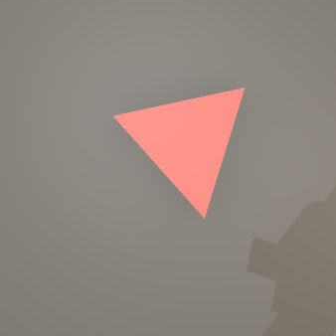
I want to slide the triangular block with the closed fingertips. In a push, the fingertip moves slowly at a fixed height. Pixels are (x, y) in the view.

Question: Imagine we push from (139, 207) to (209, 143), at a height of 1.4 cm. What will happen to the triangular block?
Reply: It slides, and turns counterclockwise by about 45° (seen from above).
